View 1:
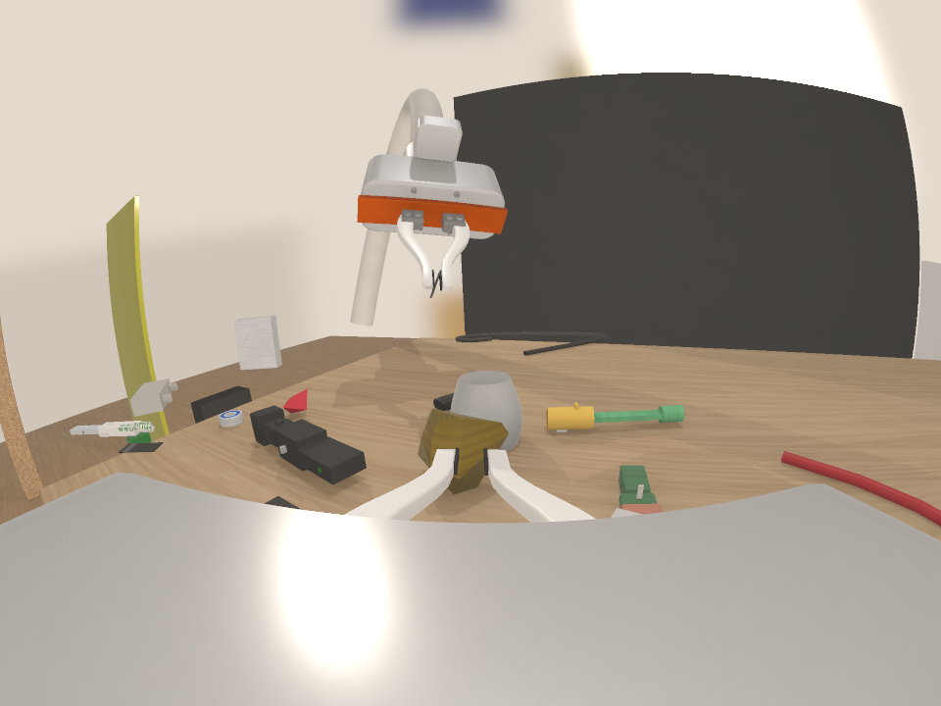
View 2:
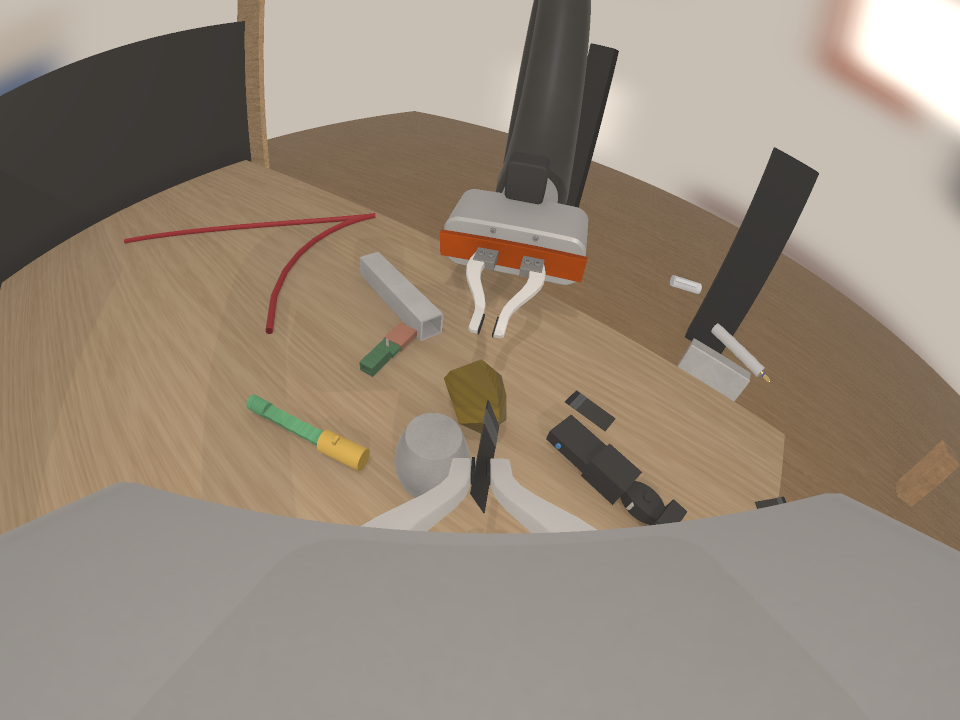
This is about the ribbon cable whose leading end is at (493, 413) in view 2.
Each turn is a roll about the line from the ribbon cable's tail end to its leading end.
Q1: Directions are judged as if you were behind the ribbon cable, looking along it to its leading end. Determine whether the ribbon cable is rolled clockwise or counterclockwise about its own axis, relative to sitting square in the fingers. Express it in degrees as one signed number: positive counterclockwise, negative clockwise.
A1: +16

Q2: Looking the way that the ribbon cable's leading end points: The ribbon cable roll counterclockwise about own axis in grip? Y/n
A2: yes
